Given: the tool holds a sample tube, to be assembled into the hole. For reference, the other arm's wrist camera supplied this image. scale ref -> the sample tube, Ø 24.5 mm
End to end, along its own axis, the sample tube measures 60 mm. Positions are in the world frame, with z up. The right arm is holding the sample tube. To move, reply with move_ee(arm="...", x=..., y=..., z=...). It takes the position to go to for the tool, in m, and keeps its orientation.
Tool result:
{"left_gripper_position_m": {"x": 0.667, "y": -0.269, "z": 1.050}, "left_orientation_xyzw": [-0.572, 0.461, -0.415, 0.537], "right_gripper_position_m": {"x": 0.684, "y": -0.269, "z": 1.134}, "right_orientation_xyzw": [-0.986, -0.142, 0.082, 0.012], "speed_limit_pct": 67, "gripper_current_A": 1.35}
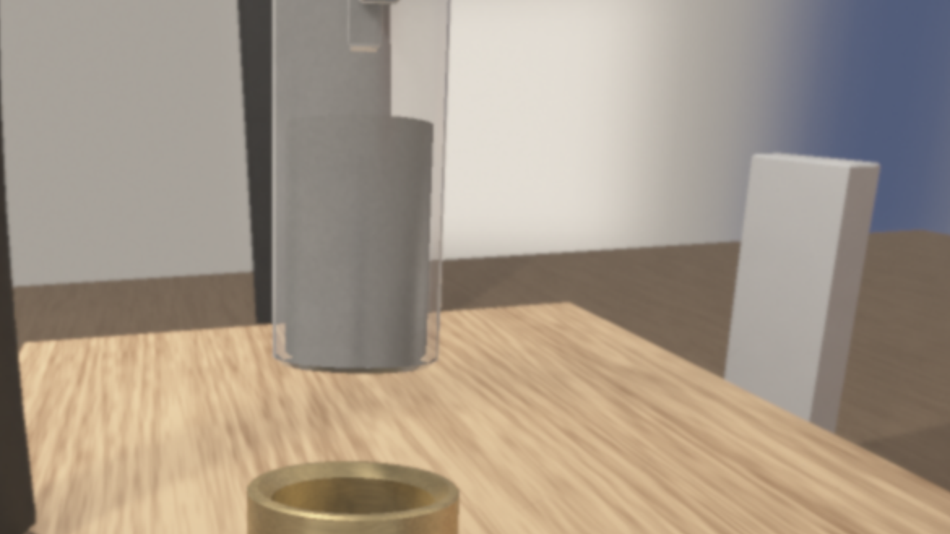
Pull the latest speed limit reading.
67%

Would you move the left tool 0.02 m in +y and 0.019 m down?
move_ee(arm="left", x=0.667, y=-0.249, z=1.031)
